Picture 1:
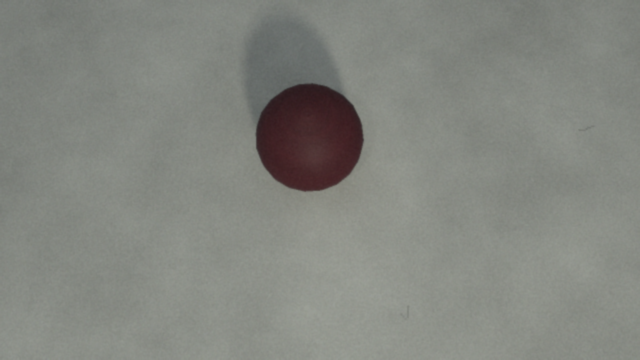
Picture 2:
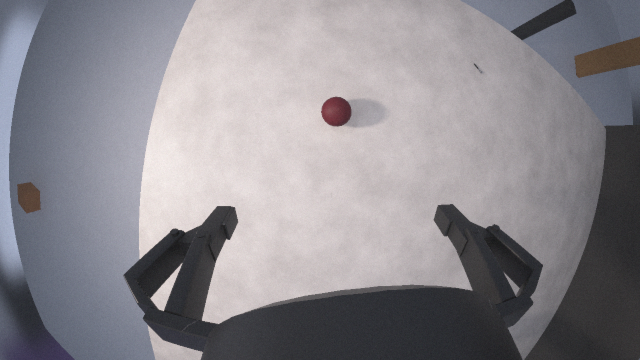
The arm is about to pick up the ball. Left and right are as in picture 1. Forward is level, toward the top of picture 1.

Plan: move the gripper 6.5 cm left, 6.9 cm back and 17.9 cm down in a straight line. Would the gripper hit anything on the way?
Yes
